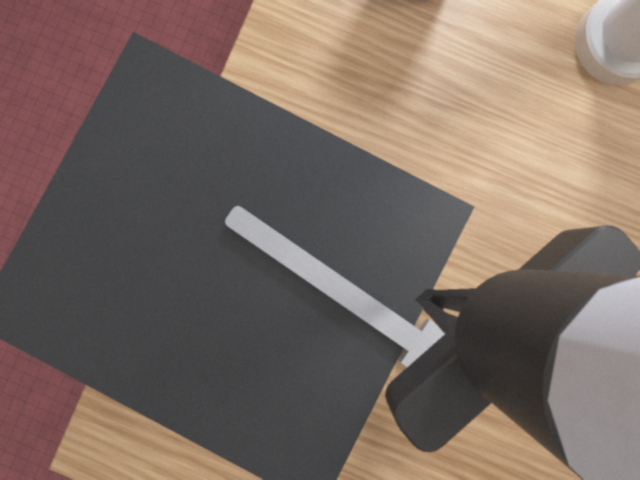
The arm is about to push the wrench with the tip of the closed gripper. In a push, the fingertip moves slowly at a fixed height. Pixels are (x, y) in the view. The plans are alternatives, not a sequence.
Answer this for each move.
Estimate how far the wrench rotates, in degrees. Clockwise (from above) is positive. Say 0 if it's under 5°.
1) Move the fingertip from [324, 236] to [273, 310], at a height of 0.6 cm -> -30
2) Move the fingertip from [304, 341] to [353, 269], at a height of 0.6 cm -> 19
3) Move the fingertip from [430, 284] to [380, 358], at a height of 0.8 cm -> 20
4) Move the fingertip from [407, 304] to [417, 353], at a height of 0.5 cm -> 12
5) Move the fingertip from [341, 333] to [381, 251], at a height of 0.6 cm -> -19
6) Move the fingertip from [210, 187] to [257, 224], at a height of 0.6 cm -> 0
